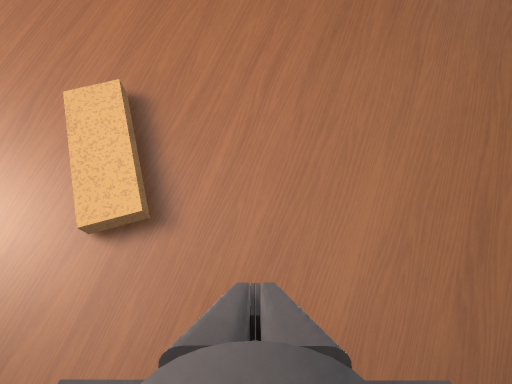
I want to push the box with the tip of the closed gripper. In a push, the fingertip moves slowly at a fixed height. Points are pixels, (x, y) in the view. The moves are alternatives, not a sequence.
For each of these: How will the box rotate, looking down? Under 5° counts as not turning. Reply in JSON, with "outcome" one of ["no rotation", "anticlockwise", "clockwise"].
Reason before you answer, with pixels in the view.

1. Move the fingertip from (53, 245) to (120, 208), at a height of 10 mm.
Center of mass: (104, 152)
Looking along the push, its line passes 57 mm right of the center of mass.
Pushing on the right turns it counterclockwise.
Answer: {"outcome": "anticlockwise"}

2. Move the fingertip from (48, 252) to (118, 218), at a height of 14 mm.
Center of mass: (104, 152)
Looking along the push, its line passes 67 mm right of the center of mass.
Pushing on the right turns it counterclockwise.
Answer: {"outcome": "anticlockwise"}
